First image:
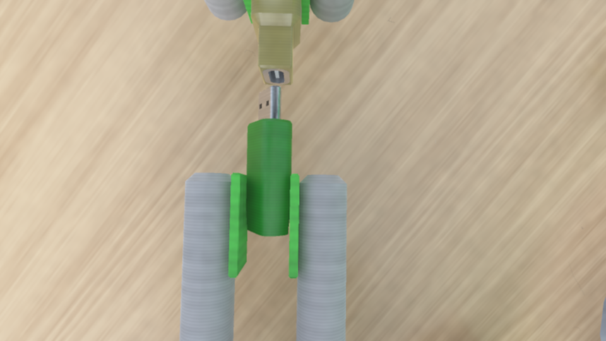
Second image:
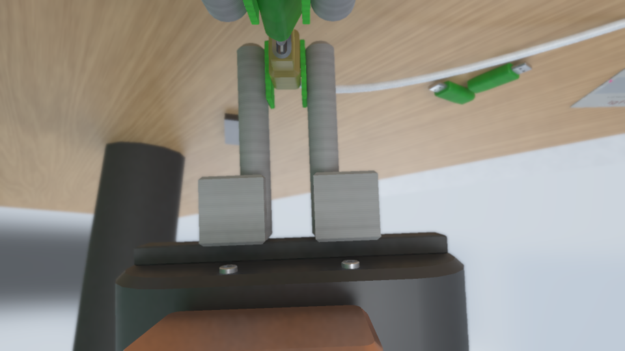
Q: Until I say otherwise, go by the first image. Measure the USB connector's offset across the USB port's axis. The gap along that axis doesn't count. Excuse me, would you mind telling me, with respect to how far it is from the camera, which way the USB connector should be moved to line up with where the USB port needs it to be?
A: Nearer the camera

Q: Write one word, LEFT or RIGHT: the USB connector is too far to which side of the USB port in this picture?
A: LEFT

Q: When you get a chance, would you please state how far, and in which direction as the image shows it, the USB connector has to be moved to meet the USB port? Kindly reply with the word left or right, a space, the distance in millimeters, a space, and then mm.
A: right 1.4 mm
